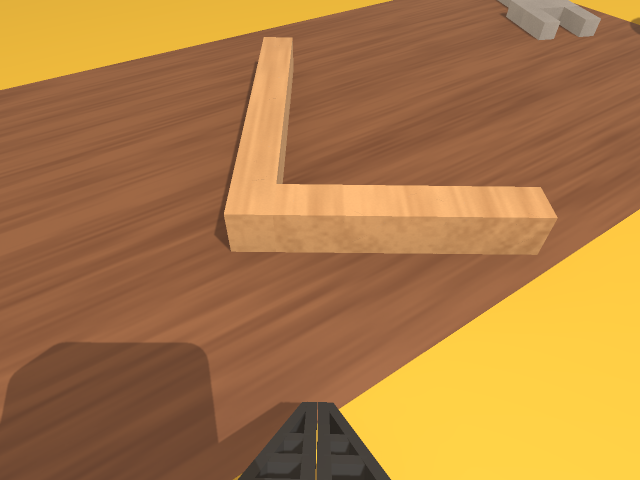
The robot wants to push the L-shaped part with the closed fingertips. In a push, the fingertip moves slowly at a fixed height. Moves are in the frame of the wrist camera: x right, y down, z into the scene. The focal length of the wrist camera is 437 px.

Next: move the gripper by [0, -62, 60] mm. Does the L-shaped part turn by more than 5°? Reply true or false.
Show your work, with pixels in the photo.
The push goes from [317, 413] to [318, 197].
In the photo, it goes mostly up.
The center of mass is at [315, 153]. Projected to the push's height, it's at [315, 144].
The push's line passes through the center of mass.
Pushing up, through the center of mass, slides it with almost no turn.
Answer: false
